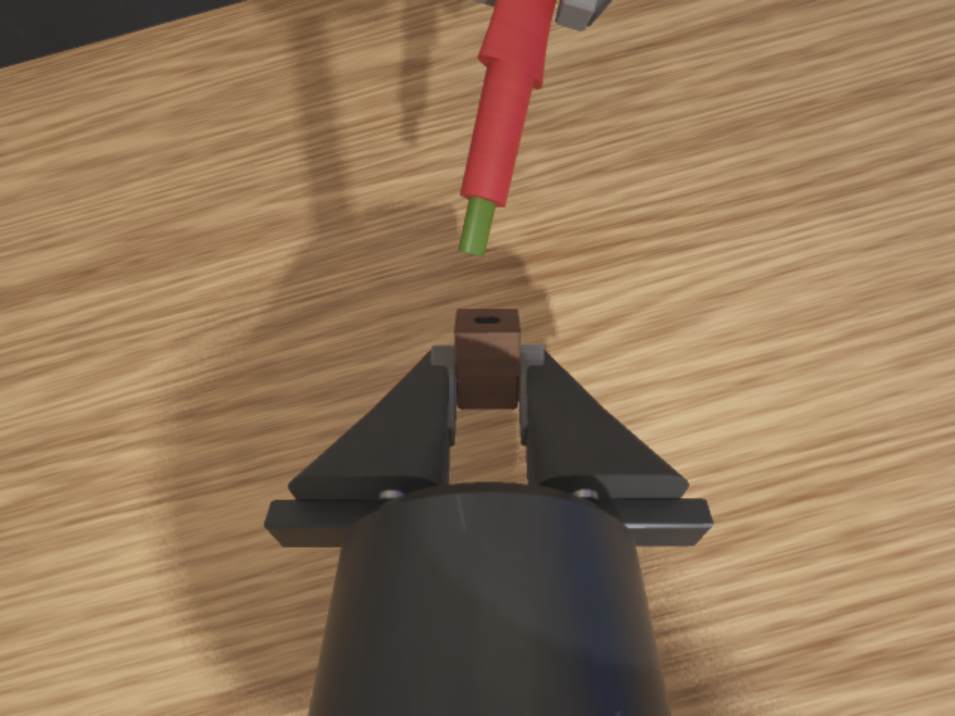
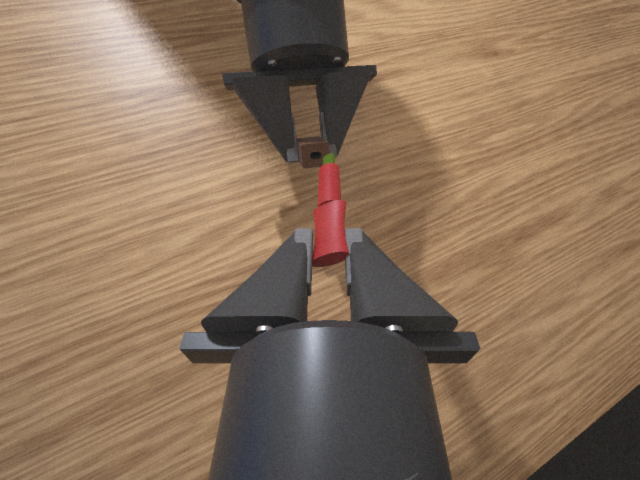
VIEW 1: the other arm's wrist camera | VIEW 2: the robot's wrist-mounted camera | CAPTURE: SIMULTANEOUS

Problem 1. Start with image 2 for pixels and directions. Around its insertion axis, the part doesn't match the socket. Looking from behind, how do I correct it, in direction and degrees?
Clockwise by 27°
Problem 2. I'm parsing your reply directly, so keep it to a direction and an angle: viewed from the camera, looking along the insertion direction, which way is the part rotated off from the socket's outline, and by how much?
counterclockwise 27°
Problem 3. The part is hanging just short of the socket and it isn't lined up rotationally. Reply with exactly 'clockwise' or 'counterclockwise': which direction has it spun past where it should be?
counterclockwise
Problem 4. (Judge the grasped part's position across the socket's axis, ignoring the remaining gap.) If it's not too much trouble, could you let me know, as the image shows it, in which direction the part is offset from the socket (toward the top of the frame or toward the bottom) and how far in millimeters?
Toward the top of the frame, 2.5 mm
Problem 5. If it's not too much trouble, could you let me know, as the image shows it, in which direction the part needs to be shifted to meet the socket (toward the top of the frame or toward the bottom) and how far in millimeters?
Toward the bottom of the frame, 2.5 mm
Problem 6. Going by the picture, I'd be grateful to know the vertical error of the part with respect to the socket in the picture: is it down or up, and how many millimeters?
Up, 2.5 mm
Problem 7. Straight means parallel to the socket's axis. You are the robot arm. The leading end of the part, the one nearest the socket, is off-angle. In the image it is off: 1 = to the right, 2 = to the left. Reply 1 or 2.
1
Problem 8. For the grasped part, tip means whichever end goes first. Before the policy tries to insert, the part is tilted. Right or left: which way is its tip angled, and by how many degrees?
Right, 12 degrees
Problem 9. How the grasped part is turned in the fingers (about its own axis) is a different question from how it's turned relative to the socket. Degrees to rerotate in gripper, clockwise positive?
+27°
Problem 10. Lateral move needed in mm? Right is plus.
-3.5 mm
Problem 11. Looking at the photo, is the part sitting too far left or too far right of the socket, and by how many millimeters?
Too far right, 3.5 mm
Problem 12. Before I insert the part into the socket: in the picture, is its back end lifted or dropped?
Dropped
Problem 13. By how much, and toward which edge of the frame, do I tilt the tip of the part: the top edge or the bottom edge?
22° toward the bottom edge
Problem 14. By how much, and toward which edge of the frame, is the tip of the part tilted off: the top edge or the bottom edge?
22° toward the top edge
